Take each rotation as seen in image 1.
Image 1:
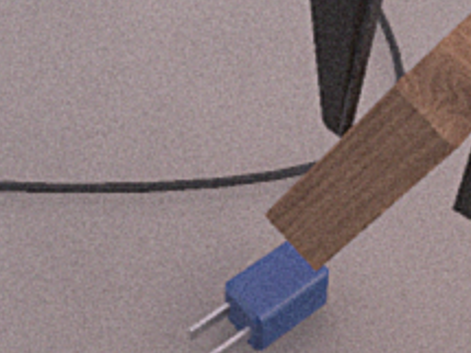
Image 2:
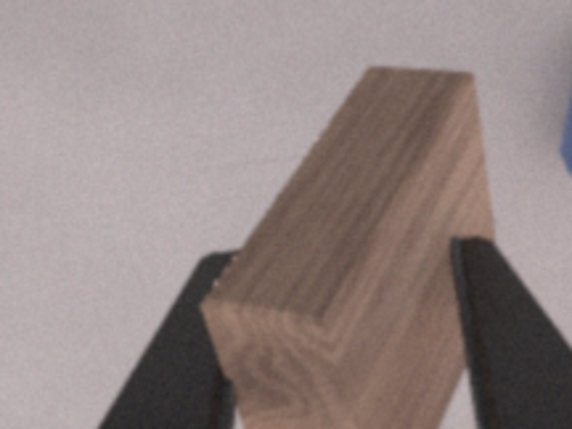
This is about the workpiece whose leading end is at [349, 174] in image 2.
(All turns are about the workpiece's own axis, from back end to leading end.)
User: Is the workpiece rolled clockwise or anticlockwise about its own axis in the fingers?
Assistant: Clockwise
